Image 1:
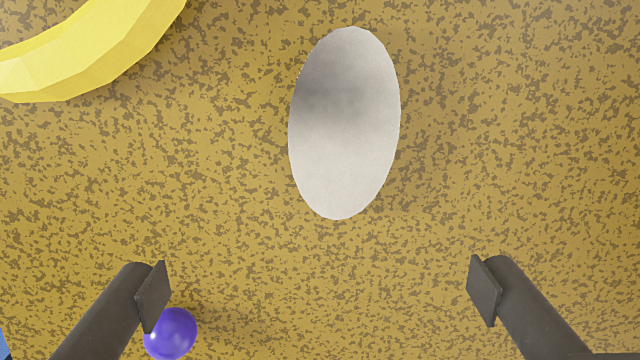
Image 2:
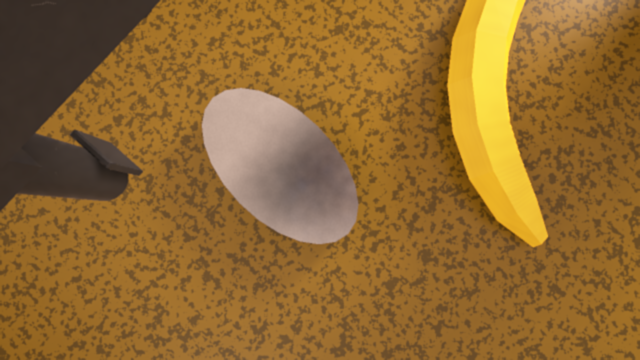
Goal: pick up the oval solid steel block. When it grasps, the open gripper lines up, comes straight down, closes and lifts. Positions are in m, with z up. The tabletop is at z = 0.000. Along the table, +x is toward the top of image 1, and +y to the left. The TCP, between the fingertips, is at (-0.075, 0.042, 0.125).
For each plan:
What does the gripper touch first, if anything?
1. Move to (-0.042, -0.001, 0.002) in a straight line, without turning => The oval solid steel block
